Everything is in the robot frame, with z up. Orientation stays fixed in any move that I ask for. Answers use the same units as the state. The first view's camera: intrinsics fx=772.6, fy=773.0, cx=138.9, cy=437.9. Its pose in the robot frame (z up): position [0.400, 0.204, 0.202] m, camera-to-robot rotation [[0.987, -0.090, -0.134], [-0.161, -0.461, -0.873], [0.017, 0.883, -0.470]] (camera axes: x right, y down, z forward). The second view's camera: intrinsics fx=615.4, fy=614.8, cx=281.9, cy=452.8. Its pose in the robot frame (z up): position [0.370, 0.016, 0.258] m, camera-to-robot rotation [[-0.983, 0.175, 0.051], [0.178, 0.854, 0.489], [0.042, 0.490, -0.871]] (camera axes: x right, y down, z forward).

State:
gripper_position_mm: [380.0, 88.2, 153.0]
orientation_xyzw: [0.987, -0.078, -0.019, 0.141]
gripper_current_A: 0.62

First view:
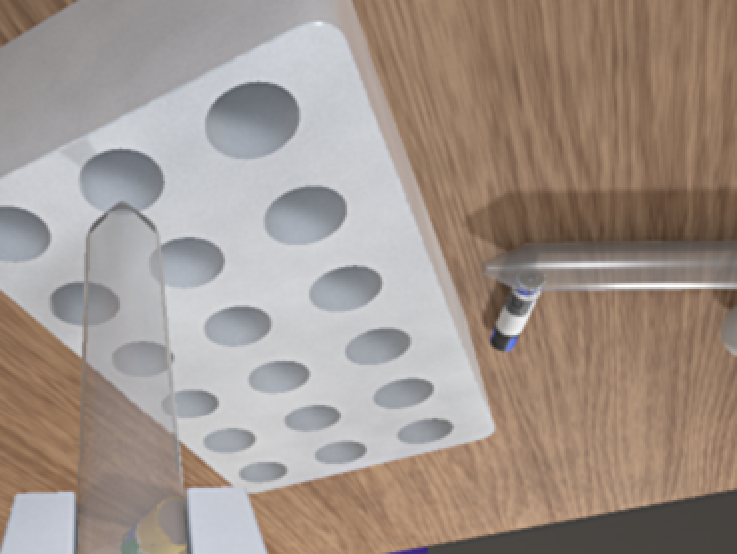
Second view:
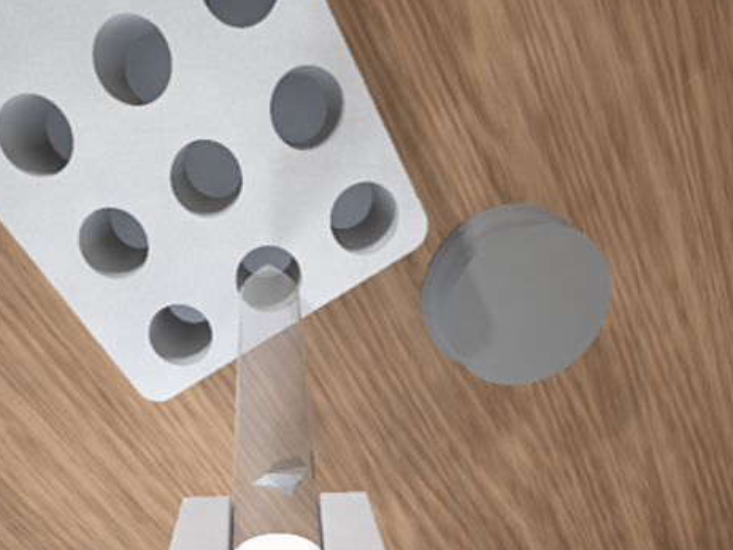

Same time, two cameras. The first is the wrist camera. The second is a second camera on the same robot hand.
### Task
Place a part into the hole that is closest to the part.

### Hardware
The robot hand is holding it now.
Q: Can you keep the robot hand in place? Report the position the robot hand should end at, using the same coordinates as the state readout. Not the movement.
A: [380.0, 88.2, 153.0]
